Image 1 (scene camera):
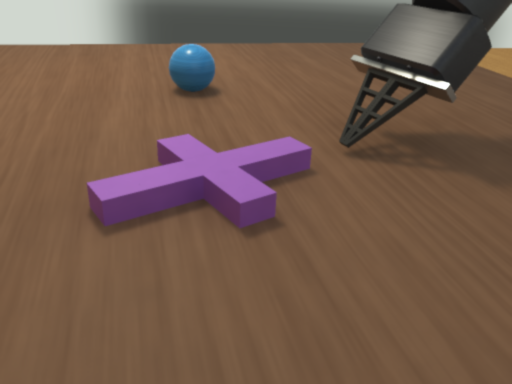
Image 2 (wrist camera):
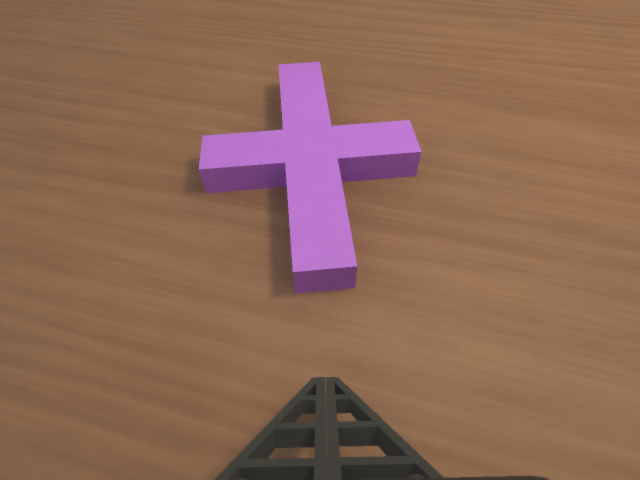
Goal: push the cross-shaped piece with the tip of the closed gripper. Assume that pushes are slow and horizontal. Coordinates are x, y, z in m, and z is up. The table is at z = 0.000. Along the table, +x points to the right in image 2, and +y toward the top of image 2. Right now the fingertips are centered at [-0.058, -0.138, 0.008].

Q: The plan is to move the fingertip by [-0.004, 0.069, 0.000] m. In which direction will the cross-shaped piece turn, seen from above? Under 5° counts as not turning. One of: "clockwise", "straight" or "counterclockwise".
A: straight

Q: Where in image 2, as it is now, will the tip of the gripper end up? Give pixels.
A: [314, 238]

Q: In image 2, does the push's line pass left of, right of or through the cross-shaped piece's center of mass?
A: Through it
